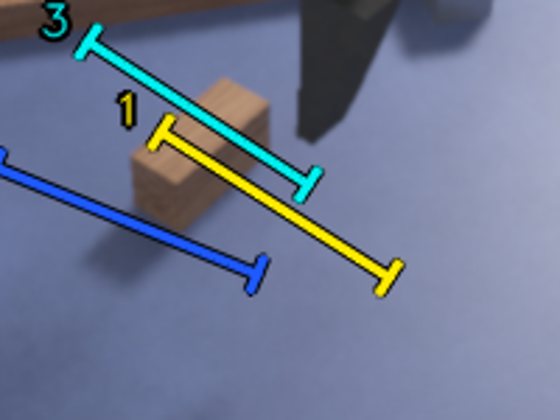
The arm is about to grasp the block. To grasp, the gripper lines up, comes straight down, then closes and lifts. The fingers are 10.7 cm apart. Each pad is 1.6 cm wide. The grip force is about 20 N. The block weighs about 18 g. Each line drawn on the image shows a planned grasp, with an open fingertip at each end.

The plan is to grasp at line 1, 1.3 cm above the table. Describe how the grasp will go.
It's held firmly, and lifts cleanly.
